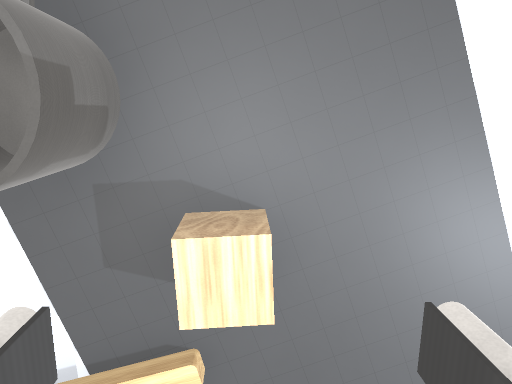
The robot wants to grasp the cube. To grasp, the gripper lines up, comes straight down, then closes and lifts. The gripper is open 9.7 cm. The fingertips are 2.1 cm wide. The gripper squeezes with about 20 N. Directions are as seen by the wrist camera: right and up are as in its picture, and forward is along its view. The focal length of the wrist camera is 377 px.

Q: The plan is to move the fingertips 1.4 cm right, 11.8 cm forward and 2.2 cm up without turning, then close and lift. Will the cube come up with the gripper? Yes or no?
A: No
